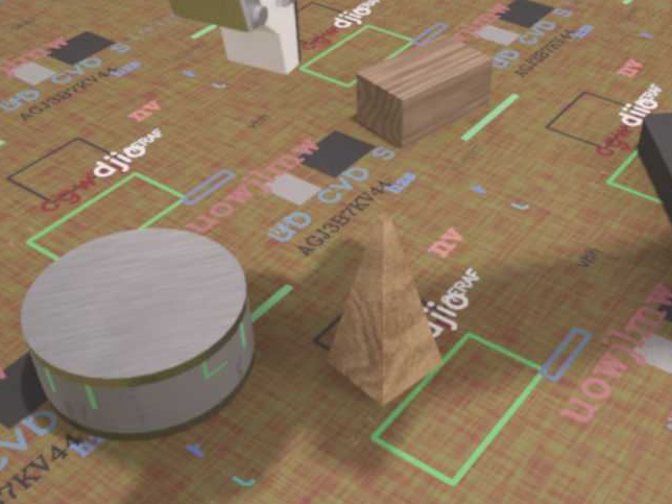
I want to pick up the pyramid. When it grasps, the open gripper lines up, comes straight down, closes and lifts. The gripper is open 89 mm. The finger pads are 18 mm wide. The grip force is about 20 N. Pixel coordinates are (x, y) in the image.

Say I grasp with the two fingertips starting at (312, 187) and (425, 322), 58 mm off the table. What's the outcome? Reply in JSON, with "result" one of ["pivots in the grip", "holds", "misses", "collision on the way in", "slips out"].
{"result": "holds"}
